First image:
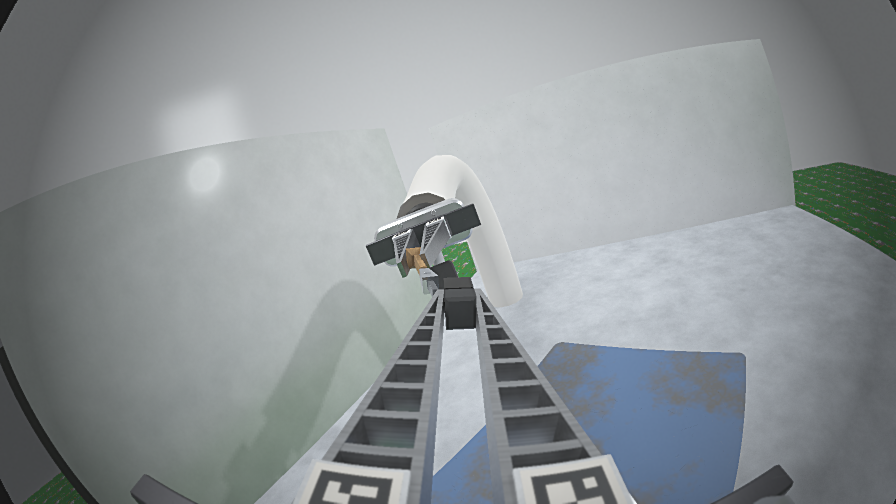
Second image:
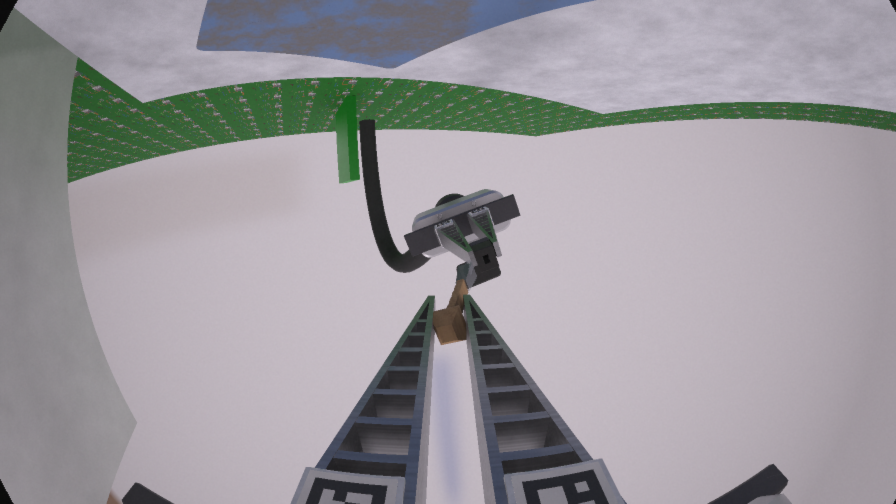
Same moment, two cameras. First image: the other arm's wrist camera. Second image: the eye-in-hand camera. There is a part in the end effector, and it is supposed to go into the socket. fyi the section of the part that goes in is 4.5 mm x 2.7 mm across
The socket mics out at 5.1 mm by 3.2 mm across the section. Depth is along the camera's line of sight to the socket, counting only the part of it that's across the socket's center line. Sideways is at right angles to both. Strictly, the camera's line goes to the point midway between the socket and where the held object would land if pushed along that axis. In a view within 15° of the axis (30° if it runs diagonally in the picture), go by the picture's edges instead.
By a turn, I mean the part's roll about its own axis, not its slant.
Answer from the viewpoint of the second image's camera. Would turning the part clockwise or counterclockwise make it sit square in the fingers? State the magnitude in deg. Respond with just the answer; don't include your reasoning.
18.8° clockwise
